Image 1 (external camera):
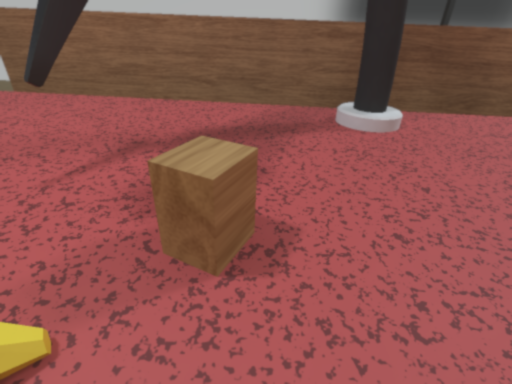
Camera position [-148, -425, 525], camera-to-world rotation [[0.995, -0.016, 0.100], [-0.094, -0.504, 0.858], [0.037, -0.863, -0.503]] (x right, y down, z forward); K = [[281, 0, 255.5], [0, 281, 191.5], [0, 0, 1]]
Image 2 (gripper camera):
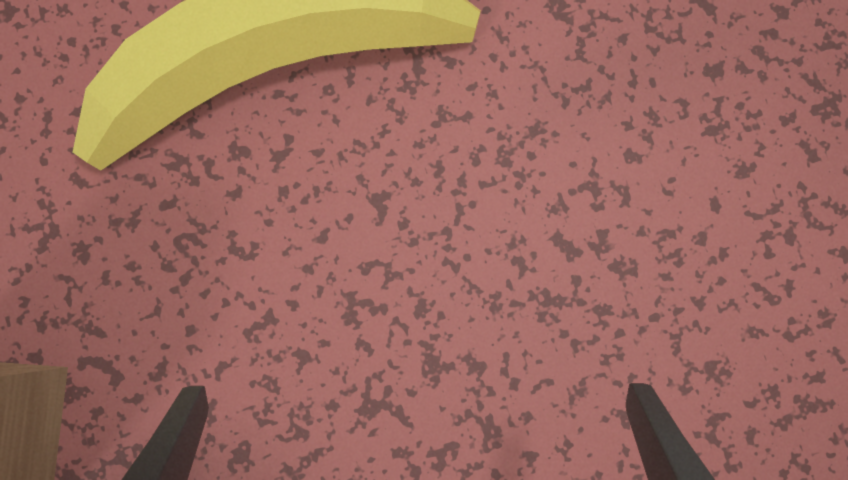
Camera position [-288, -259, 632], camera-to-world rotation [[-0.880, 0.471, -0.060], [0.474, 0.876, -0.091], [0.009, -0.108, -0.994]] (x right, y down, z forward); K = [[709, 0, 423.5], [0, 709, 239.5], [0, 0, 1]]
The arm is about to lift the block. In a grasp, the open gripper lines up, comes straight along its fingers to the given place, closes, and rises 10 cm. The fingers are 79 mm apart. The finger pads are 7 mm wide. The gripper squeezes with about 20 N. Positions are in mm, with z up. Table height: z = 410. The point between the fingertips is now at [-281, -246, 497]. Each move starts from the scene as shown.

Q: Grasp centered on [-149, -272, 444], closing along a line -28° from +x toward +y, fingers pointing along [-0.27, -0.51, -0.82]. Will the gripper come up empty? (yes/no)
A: no

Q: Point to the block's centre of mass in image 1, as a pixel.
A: [209, 202]

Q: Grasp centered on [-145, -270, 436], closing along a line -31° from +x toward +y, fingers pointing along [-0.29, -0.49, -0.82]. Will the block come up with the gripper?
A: No.

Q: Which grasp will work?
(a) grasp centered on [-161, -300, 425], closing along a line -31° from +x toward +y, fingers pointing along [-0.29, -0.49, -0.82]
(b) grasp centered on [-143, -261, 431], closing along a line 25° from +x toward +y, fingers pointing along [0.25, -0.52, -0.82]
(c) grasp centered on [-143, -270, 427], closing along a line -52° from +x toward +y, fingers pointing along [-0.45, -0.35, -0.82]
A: (a)

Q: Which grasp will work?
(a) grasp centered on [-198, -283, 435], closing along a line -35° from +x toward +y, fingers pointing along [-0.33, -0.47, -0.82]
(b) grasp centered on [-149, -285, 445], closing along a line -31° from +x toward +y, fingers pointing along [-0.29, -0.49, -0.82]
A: (b)

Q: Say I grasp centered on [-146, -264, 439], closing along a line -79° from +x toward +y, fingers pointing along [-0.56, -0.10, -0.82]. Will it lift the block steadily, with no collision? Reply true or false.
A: false
